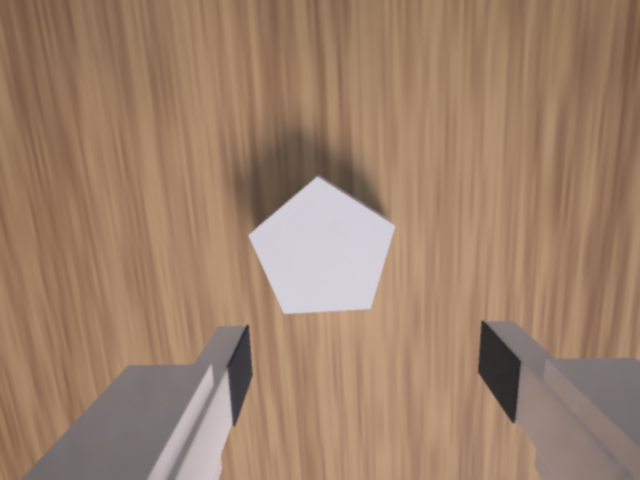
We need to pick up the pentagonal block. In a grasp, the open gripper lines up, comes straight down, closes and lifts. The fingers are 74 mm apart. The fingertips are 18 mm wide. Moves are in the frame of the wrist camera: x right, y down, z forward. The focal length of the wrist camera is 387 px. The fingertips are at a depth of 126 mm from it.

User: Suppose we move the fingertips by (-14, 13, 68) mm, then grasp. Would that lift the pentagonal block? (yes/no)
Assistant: no
